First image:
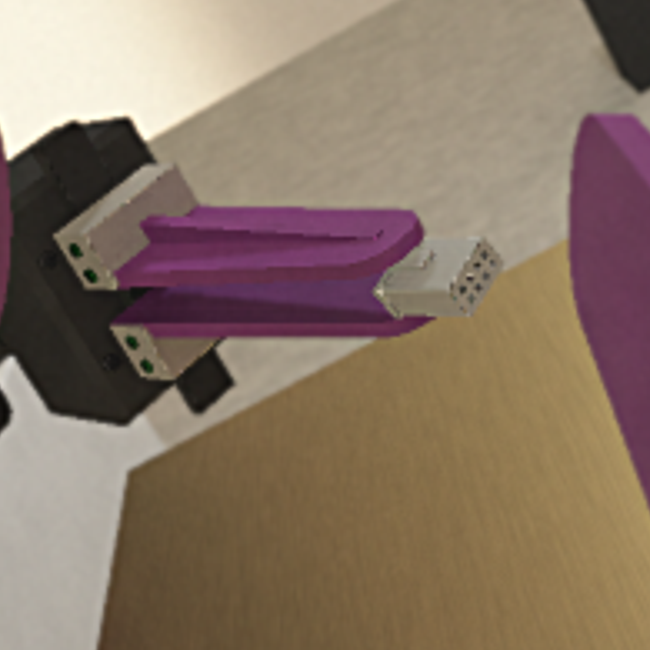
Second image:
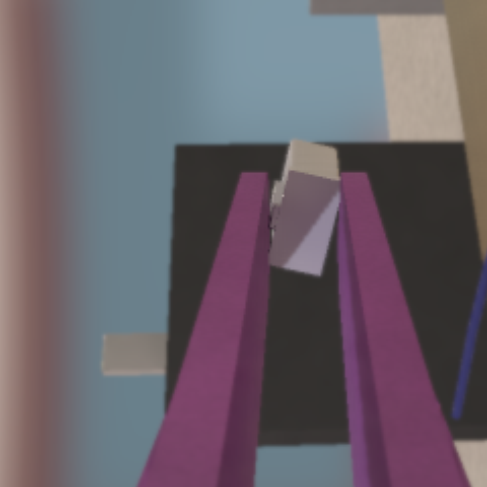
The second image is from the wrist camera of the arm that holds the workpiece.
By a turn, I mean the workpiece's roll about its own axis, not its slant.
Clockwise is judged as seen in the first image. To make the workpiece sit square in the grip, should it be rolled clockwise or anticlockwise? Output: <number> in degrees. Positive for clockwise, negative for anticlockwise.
13

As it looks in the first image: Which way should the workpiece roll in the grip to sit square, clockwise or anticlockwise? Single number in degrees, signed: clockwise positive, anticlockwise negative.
13
